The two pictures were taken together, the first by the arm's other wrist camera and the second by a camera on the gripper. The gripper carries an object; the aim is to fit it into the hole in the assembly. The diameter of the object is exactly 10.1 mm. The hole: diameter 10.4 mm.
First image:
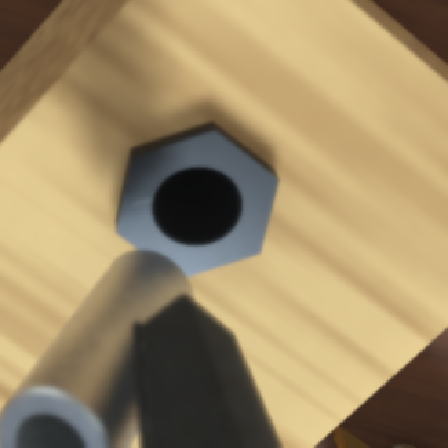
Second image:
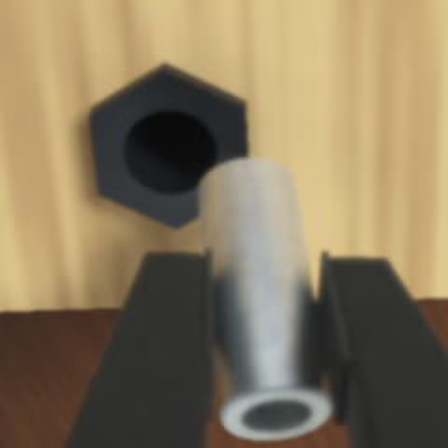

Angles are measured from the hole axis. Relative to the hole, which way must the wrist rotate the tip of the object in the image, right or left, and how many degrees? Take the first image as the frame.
Left, 19 degrees

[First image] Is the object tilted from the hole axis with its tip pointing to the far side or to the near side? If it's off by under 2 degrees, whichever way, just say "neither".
Far side

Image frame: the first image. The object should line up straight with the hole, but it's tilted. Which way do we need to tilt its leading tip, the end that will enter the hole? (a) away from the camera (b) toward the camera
b

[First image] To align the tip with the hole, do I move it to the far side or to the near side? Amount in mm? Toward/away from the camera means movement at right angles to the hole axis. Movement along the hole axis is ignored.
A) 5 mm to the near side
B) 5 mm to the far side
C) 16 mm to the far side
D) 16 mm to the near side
A

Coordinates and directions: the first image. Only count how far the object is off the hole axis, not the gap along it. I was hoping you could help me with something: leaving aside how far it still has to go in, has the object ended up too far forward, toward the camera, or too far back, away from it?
back

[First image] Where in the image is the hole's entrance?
[197, 206]

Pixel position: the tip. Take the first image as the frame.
[148, 296]

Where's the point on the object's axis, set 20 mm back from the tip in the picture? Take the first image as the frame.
[78, 410]

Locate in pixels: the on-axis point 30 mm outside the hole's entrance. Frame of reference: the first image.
[246, 436]

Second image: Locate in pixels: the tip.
[246, 189]

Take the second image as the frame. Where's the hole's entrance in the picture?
[170, 153]

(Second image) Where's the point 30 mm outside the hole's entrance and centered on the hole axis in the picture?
[149, 314]

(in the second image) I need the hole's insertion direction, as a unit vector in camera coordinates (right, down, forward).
[0.03, -0.46, 0.89]

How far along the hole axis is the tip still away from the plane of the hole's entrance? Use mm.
7 mm

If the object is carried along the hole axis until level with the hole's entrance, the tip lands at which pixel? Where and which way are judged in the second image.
[246, 156]

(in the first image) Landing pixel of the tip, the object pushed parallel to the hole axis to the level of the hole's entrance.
[144, 251]

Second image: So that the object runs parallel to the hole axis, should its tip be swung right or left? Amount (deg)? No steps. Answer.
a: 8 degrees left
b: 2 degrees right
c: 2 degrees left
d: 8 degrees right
d

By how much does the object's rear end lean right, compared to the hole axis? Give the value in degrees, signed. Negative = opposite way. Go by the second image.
8
